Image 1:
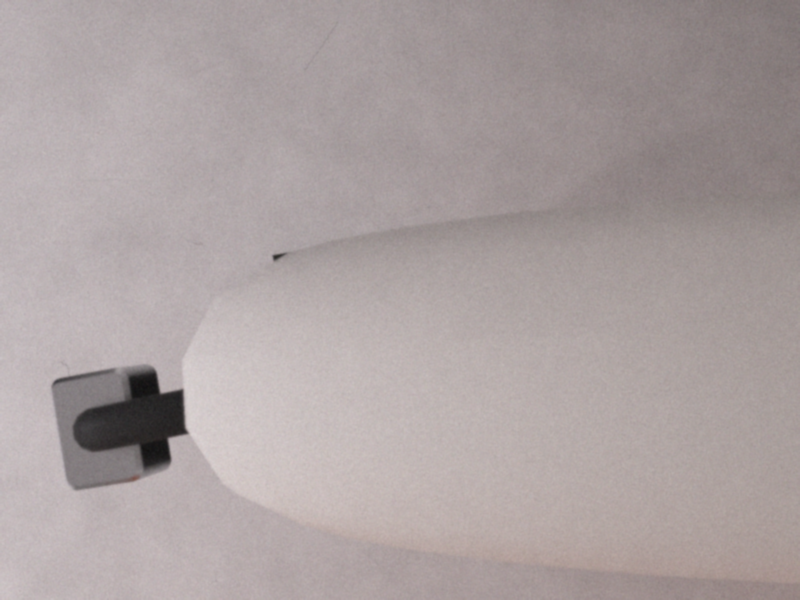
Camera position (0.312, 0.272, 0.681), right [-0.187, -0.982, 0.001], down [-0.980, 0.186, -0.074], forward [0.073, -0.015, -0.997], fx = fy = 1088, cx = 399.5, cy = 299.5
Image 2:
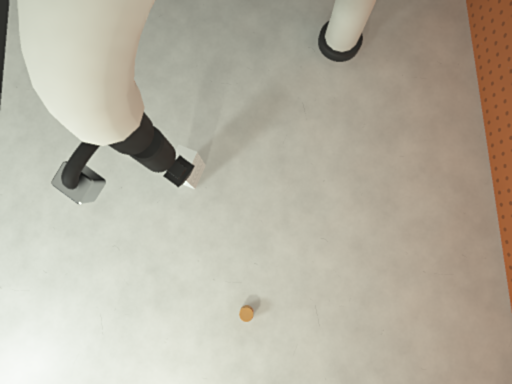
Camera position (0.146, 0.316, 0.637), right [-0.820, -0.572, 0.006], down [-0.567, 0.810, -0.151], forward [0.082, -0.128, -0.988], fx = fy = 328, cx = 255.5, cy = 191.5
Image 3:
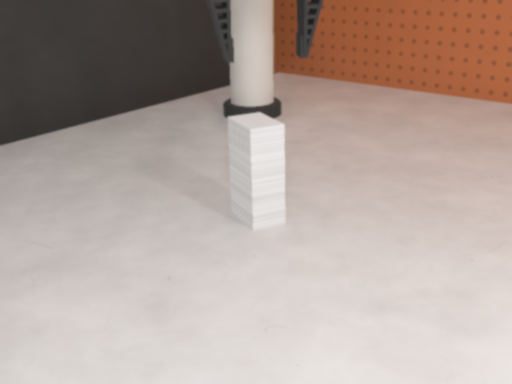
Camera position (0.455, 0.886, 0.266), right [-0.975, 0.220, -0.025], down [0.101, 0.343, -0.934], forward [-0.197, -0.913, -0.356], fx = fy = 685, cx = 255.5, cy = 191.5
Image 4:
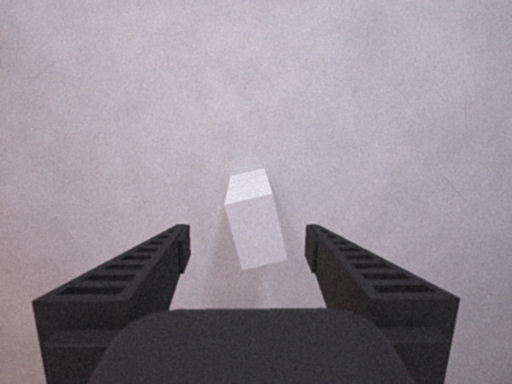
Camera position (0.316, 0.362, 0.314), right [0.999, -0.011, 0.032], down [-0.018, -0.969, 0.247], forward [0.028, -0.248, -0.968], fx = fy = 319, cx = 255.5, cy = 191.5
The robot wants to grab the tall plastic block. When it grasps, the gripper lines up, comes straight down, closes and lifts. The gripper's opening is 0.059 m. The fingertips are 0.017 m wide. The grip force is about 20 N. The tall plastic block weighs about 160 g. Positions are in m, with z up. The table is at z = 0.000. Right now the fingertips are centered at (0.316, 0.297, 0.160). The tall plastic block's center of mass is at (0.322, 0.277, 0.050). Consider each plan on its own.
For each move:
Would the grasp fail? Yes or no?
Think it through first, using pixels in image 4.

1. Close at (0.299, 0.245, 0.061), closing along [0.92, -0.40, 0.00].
Open fingertips: (196, 239) and (260, 263)
Their height above the table: 0.061 m
Way in: clear.
The fingers overlap it by 0.039 m from their tips.
They only catch its edge, so the first finger pushes it aside.
Answer: Yes

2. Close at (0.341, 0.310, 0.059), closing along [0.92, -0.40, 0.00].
Open fingertips: (244, 161) and (310, 188)
Their height above the table: 0.059 m
Way in: clear.
The fingers overlap it by 0.041 m from their tips.
They meet a corner or a slope.
That's too steep for friction to hold.
Answer: Yes

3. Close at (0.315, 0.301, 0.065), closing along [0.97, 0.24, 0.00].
Open fingertips: (210, 198) and (281, 180)
Their height above the table: 0.065 m
Way in: clear.
The fingers overlap it by 0.035 m from their tips.
Width at the pads: 0.034 m
Once gripped, the pads press on it head-on.
Weight: about 160 g
Center of mass: (254, 211), 0.024 m horizontally from the middle of where it's gripped
The pads can hold that.
Answer: No
